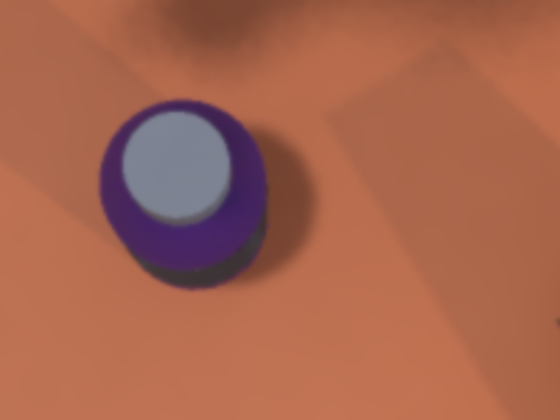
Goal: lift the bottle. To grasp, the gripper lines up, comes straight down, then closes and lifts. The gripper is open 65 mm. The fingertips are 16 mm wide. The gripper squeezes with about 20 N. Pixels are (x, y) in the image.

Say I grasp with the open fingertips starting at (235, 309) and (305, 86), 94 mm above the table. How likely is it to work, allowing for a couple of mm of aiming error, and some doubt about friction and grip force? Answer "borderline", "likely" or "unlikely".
unlikely
